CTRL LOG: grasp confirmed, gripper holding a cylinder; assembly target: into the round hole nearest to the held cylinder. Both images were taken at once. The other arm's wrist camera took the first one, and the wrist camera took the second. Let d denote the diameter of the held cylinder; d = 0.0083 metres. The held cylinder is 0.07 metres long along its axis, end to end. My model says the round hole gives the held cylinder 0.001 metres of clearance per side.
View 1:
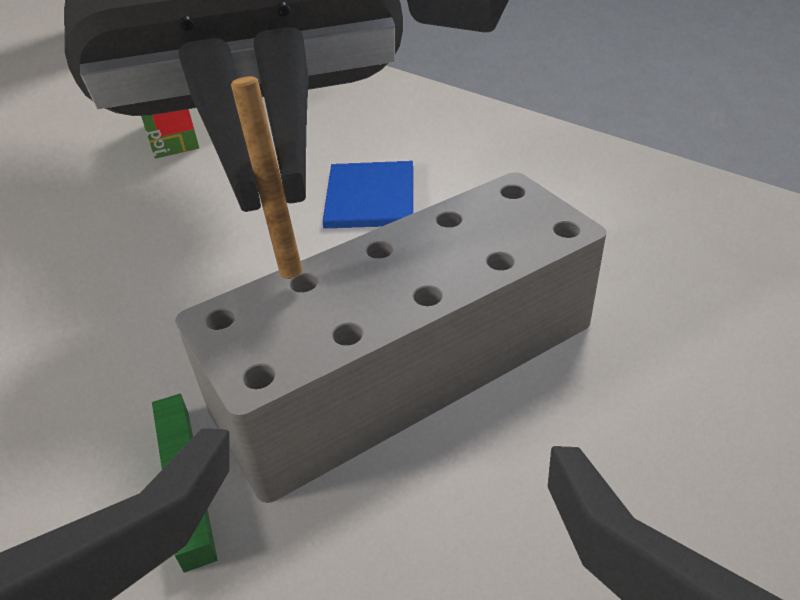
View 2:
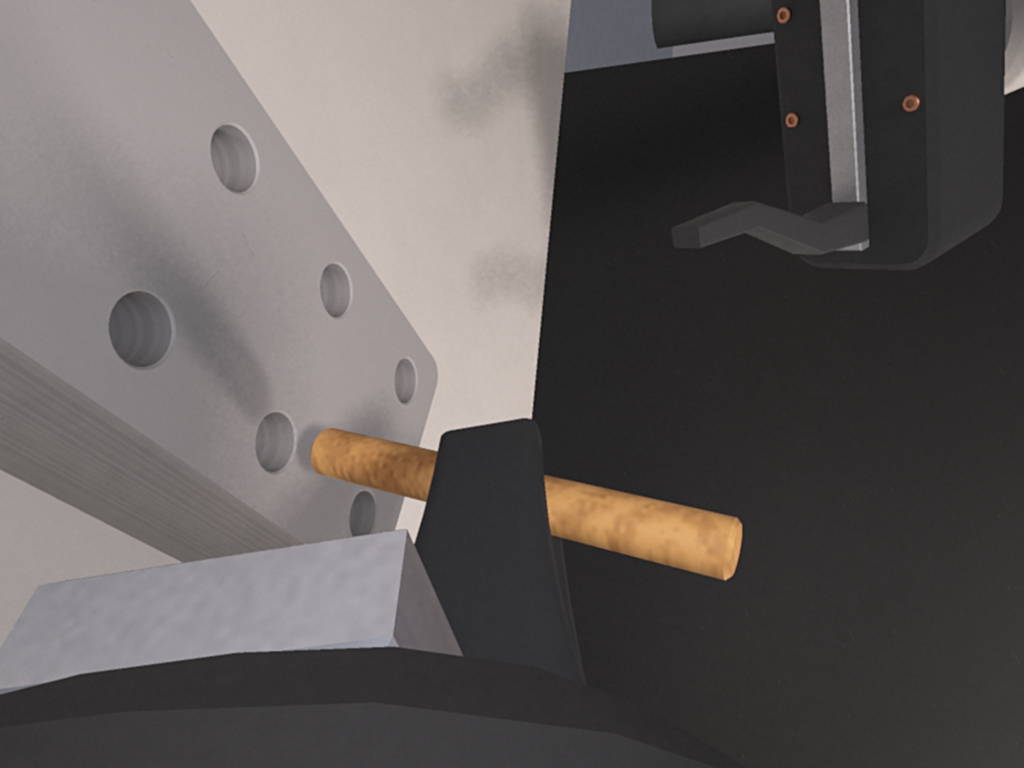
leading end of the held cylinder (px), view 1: (291, 273)
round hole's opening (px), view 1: (303, 282)
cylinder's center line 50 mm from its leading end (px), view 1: (258, 141)
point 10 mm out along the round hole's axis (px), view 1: (299, 261)
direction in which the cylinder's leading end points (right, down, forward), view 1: [0.13, 0.83, 0.55]
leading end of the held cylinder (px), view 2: (324, 450)
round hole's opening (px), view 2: (277, 441)
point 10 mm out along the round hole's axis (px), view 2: (326, 444)
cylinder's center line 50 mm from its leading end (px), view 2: (595, 515)
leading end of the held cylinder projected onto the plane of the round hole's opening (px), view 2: (291, 448)
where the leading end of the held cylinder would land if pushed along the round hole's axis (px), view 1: (294, 288)

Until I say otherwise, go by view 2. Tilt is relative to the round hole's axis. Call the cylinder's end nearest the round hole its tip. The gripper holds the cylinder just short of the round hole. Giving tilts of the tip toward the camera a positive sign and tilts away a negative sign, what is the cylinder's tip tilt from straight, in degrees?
-5°

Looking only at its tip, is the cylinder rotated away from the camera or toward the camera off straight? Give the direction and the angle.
Away from the camera, 5°

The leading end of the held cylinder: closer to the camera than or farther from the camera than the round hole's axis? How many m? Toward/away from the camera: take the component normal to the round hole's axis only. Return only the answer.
farther, 0.004 m

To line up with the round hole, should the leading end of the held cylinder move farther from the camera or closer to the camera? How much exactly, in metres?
closer, 0.004 m

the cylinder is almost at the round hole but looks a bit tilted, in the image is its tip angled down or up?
its tip is angled up.

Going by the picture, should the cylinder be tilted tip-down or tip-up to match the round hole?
tip-down

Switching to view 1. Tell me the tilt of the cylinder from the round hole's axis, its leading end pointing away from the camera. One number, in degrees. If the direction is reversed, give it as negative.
-9

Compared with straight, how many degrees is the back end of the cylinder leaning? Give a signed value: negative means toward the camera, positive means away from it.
+9°
